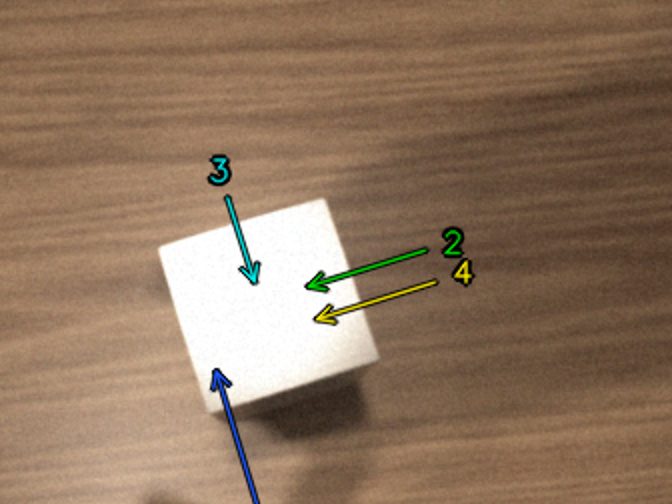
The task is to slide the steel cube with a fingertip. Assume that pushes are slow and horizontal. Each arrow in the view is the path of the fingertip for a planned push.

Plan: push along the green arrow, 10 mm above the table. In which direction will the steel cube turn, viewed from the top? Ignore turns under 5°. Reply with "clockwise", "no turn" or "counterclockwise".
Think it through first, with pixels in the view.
The push goes from (425, 250) to (308, 286).
In the view, it goes mostly left.
The center of mass is at (270, 322). Projected to the push's height, it's at (271, 331).
The push's line passes above the center of mass.
Pushing left, above the center of mass, turns it counterclockwise.
Answer: counterclockwise
